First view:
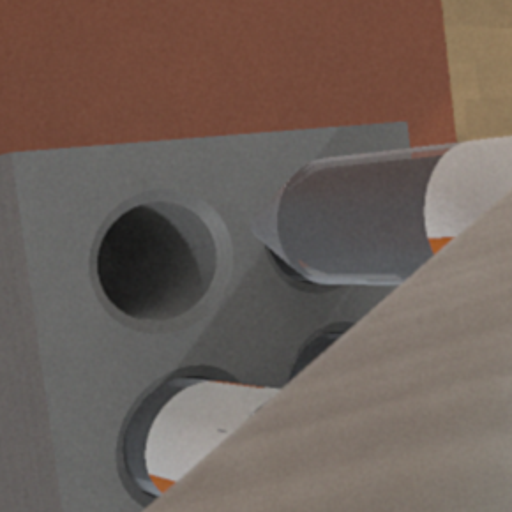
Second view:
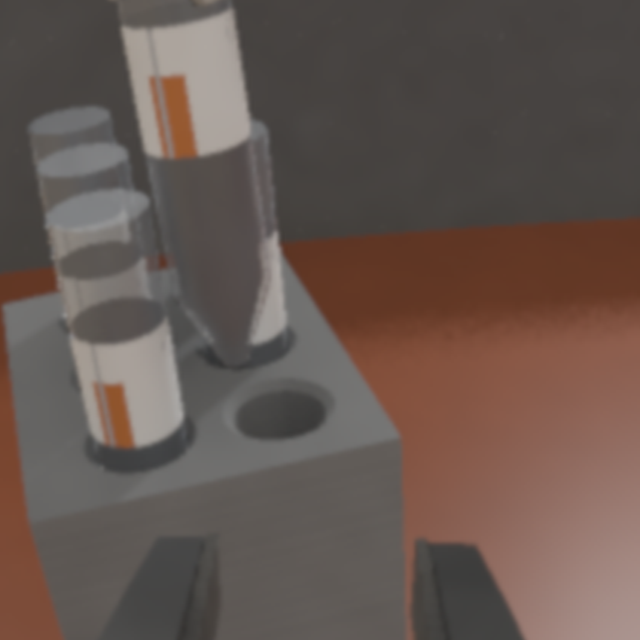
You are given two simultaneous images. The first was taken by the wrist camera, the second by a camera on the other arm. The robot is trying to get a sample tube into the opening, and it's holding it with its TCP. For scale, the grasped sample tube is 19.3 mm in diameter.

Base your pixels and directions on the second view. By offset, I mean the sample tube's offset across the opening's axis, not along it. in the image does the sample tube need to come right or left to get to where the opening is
right

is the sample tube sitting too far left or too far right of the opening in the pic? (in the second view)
too far left

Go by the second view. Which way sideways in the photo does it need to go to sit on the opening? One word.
right

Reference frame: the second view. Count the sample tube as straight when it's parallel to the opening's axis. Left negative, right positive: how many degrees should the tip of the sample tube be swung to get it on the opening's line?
-2°

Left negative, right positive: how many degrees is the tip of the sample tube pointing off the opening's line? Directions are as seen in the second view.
2°

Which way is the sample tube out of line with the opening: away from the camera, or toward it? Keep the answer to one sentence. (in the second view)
It is out of line toward the camera.
